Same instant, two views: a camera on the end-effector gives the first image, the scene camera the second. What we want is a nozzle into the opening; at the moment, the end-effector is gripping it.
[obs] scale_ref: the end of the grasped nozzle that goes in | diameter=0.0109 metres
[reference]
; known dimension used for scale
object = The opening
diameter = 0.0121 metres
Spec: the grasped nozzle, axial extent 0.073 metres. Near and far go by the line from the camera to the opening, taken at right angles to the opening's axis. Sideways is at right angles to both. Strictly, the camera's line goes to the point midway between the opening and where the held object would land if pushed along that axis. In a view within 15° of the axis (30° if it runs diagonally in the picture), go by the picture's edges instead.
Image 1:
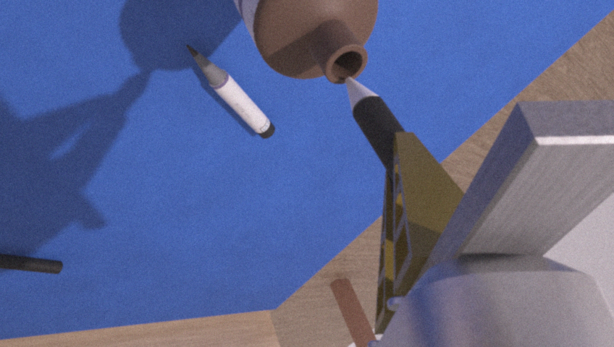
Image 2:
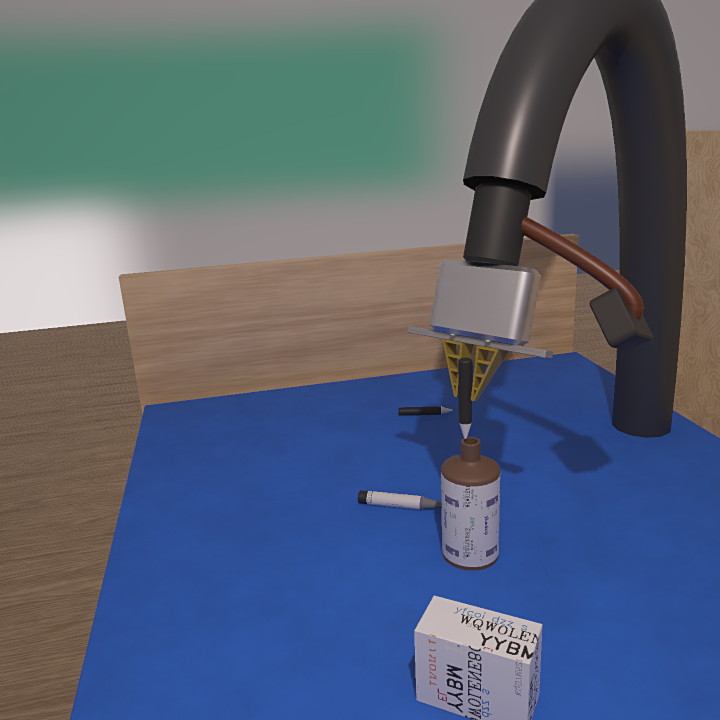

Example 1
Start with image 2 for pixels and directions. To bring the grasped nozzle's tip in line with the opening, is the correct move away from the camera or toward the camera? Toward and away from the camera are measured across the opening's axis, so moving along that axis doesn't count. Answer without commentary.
Toward
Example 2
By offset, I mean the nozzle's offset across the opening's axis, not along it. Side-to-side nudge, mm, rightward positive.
4.5 mm
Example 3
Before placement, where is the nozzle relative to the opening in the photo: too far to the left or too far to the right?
It's too far to the left.
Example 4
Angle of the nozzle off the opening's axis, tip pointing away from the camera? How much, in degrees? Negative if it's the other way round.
0
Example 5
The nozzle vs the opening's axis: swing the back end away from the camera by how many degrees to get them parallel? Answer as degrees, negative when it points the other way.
0
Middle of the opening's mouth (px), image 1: (347, 65)
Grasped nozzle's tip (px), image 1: (348, 79)
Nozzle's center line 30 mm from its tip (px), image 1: (386, 136)
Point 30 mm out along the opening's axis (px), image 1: (386, 123)
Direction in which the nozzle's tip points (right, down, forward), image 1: [-0.36, -0.75, 0.56]
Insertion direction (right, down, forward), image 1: [-0.35, -0.75, 0.56]
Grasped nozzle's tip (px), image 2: (465, 438)
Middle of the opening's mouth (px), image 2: (470, 441)
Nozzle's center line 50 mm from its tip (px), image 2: (465, 385)
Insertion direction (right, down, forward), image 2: [0.05, 0.94, 0.33]
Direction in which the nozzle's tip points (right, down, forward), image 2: [0.05, 0.94, 0.33]
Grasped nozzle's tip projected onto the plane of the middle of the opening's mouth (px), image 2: (465, 439)
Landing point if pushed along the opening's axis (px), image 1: (346, 77)
